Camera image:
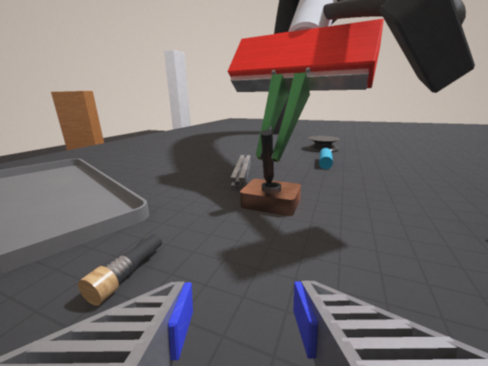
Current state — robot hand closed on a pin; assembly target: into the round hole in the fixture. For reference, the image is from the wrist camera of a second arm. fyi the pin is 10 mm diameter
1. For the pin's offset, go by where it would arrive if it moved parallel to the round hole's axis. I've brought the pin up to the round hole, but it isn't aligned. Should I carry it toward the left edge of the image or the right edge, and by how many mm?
The right edge, 2.4 mm
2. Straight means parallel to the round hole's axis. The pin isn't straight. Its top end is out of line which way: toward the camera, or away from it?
toward
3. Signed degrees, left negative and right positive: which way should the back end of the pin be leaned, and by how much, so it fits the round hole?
+3°
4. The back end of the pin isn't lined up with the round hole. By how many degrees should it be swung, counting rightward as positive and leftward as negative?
+3°
